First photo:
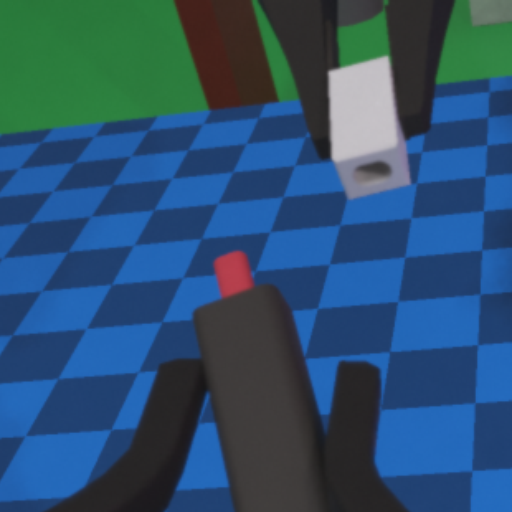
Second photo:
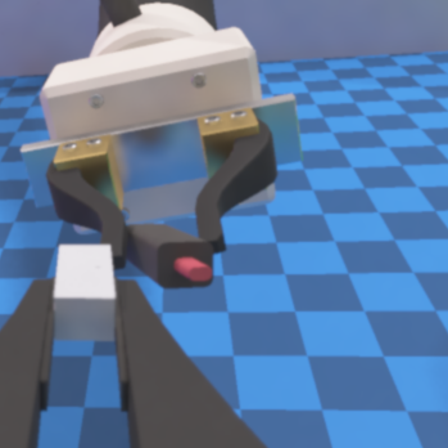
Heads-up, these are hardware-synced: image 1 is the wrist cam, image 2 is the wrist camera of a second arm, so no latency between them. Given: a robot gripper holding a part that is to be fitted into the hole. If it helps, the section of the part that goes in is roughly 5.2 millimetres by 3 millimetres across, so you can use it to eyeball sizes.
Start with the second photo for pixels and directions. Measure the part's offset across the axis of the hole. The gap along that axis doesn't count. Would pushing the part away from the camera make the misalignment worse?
Yes
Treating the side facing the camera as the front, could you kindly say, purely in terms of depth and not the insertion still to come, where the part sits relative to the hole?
Behind it
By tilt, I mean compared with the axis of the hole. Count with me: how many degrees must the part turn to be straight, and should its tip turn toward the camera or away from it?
11 degrees, away from the camera.
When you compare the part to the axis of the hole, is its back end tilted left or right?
left
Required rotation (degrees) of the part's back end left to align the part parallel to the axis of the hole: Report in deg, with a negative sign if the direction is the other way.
-11
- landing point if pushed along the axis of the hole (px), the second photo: (205, 285)
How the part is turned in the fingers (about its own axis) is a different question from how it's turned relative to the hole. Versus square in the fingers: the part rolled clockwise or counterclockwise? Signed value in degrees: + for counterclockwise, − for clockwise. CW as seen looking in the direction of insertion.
+10
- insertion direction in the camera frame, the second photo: [0.00, 0.25, -0.97]
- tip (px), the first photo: (230, 260)
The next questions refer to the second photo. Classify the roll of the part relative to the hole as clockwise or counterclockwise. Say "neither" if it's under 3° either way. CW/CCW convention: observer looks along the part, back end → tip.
neither
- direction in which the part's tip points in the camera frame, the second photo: [0.15, 0.03, -0.99]
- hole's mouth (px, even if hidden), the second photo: (84, 262)
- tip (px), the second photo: (200, 273)
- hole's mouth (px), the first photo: (372, 173)
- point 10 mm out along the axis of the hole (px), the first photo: (375, 216)
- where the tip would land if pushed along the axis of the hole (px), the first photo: (231, 235)
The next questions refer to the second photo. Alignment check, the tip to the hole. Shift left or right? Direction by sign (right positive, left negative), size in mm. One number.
-22
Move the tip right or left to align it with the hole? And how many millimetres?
22 mm left
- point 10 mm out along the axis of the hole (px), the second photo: (84, 244)
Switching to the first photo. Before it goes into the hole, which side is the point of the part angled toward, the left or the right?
It's angled toward the left.
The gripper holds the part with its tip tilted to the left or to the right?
The tip is tilted to the left.
